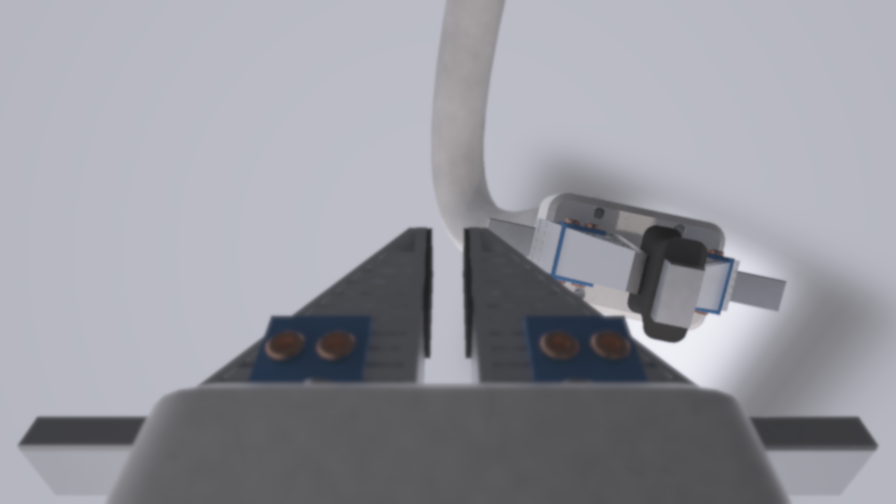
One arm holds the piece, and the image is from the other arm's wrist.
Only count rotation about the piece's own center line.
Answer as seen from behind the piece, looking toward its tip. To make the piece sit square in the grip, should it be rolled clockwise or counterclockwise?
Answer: counterclockwise
